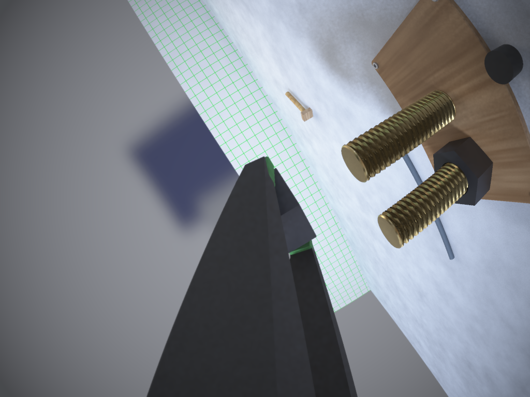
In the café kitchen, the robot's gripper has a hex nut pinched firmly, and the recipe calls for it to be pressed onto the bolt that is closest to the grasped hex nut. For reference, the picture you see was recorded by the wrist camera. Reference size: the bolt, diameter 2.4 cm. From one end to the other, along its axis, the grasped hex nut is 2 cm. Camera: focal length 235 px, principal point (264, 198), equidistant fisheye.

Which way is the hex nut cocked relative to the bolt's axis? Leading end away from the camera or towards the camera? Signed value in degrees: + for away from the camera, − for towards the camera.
0

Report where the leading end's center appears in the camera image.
(295, 201)

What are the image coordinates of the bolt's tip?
(352, 164)

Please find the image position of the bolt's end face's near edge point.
(358, 161)

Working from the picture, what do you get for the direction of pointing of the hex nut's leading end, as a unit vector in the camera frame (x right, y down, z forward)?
[0.86, -0.51, -0.06]

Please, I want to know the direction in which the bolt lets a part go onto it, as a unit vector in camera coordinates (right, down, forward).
[0.85, -0.52, -0.06]

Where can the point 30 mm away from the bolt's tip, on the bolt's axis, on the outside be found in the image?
(306, 194)

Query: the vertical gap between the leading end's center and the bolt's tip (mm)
37.0 mm

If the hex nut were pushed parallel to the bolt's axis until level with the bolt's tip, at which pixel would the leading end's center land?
(353, 164)

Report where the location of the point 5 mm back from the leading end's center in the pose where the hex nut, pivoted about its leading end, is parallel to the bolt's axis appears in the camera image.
(286, 206)
